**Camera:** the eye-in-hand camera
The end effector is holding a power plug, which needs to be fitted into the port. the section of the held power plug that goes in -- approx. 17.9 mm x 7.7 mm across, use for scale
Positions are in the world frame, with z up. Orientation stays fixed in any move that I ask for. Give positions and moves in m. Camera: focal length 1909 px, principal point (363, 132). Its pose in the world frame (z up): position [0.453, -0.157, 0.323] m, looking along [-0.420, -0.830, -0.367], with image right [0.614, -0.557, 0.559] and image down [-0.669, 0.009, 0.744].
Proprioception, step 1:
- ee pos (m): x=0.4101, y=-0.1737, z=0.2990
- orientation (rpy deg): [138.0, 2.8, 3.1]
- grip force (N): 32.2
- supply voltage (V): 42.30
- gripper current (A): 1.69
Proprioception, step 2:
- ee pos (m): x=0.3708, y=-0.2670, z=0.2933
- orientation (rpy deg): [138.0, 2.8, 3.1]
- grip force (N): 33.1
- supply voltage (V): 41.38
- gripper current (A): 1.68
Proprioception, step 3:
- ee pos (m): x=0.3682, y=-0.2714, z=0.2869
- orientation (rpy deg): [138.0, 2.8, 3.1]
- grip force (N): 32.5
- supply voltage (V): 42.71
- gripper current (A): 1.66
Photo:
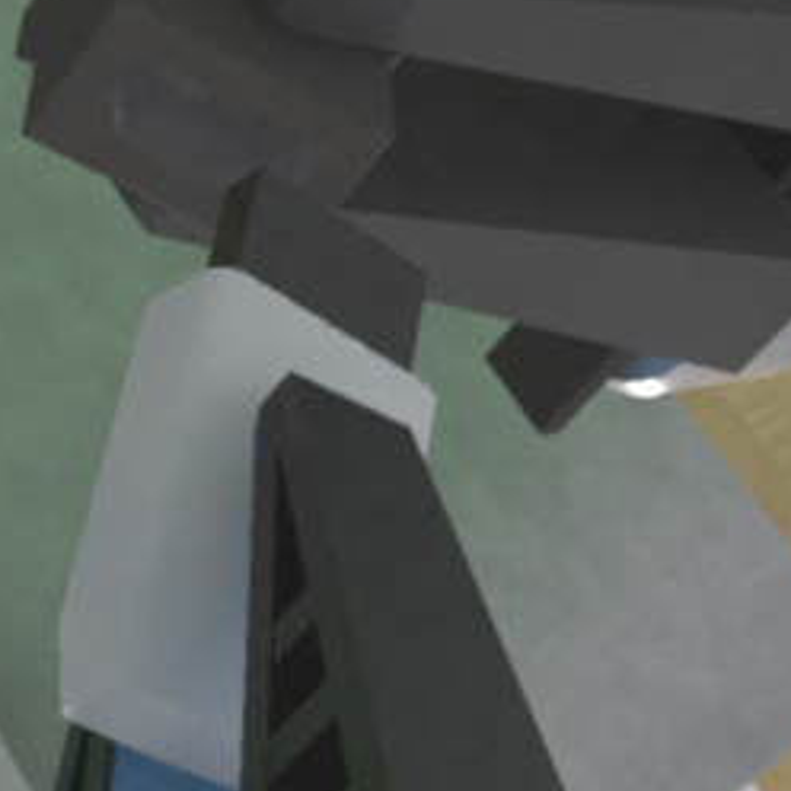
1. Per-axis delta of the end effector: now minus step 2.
x=-0.0026, y=-0.0044, z=-0.0064
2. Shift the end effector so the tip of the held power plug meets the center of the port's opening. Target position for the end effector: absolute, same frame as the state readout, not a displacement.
x=0.3640, y=-0.2732, z=0.2725
